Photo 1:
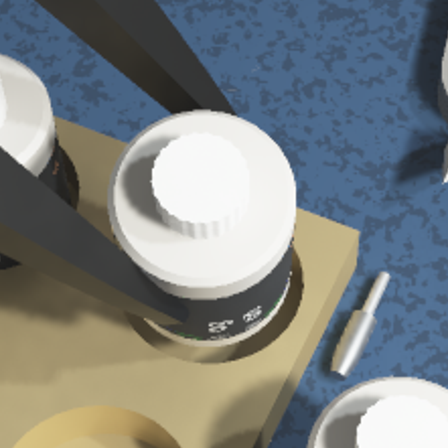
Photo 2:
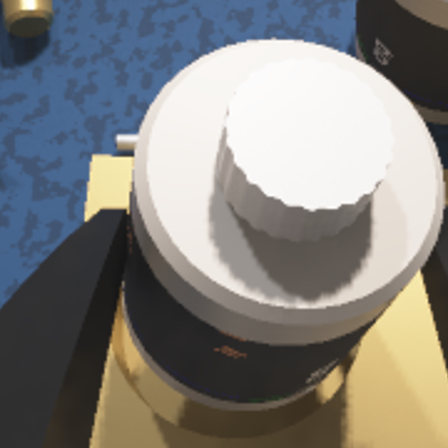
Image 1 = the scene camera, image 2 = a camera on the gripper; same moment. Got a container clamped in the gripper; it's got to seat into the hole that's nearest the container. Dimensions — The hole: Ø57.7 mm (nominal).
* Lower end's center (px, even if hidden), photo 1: (208, 269)
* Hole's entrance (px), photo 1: (211, 281)
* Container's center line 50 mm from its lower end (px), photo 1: (203, 212)
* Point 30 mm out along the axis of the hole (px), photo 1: (207, 229)
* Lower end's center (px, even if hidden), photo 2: (239, 298)
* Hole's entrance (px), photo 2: (235, 308)
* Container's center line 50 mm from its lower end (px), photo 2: (280, 201)
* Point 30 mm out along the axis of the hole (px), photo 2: (223, 273)
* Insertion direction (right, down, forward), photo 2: [0.03, 0.31, 0.95]
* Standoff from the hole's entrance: 9.5 mm
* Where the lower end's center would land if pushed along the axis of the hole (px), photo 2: (242, 308)
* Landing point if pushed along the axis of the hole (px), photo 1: (209, 285)

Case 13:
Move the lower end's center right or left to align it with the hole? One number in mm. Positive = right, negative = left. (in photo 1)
+0.6

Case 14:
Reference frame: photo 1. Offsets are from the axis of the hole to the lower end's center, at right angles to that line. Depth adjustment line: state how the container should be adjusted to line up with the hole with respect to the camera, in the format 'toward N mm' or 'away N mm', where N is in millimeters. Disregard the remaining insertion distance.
away 1.5 mm

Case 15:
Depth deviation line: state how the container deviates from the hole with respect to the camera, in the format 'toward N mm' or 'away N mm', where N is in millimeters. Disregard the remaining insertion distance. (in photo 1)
toward 1.5 mm

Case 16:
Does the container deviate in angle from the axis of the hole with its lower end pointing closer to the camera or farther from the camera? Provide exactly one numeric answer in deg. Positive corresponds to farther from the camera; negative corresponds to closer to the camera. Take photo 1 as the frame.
+13
